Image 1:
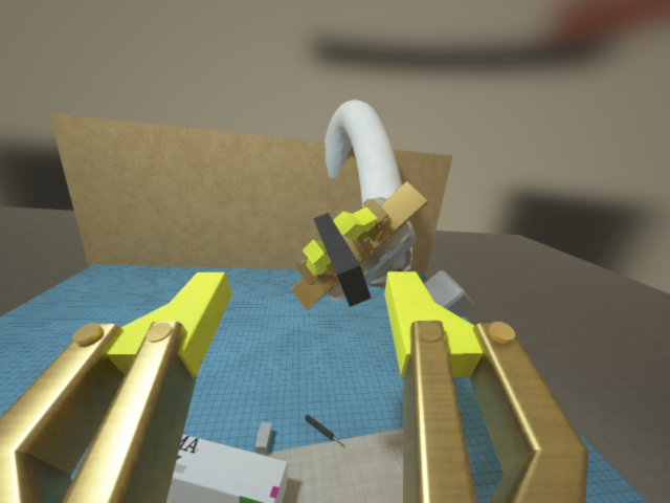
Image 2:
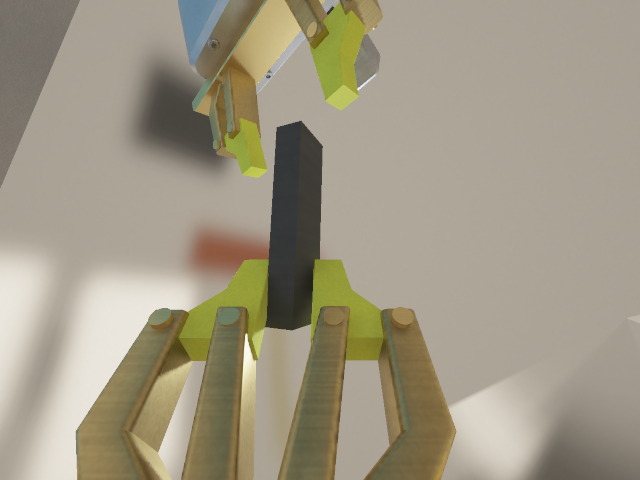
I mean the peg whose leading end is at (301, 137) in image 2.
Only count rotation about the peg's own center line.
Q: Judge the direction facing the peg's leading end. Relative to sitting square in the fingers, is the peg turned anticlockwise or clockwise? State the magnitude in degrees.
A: clockwise, 24°

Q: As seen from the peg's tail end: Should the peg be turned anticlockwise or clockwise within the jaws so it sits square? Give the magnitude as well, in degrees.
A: clockwise, 24°

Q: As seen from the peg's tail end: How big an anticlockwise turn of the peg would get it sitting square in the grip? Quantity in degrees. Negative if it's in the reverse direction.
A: -24

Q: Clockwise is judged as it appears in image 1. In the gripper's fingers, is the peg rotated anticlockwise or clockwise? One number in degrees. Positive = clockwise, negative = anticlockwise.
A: 24
